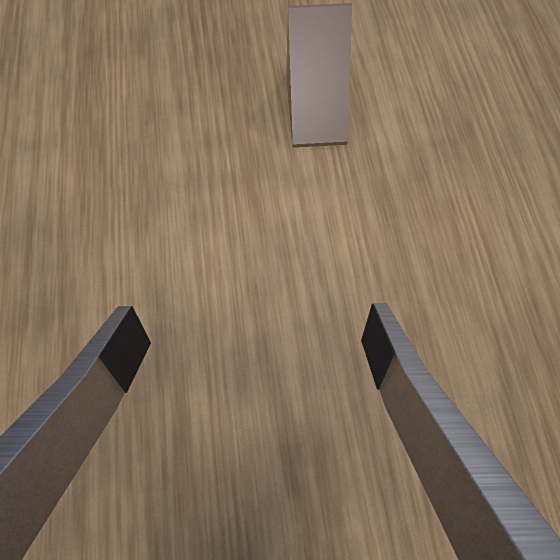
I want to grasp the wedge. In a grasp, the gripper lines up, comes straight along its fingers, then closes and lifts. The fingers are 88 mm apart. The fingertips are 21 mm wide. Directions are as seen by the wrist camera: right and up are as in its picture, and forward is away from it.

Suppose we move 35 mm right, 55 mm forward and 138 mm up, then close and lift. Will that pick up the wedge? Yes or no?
No

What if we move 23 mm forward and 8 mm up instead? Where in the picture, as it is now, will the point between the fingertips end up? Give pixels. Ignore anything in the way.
(259, 299)

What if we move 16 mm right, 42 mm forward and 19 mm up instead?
(291, 277)

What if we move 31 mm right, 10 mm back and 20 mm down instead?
(338, 384)

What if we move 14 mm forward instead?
(257, 318)
